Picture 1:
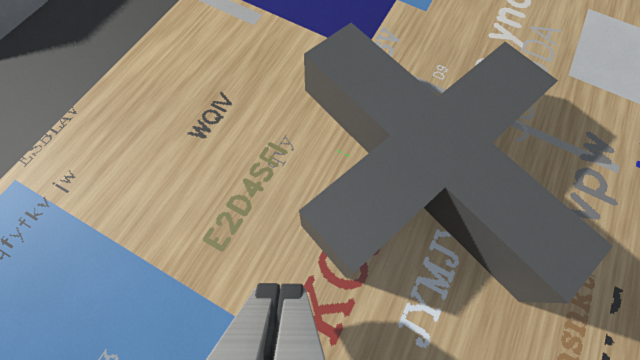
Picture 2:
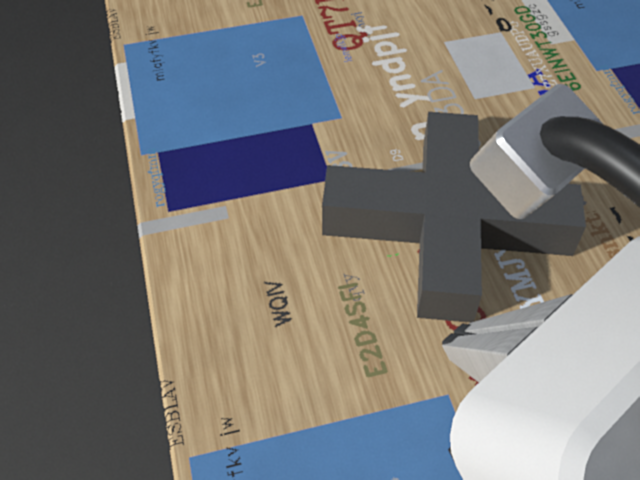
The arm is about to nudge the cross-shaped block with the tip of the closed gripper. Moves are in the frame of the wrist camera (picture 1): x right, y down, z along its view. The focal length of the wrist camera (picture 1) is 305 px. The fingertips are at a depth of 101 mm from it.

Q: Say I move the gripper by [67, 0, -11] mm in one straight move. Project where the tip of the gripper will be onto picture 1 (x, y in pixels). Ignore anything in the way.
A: [503, 310]

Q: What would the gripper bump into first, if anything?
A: Nothing

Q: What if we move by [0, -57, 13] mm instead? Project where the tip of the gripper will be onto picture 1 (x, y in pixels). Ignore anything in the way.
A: [285, 129]

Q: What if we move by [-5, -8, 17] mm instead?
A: [274, 256]
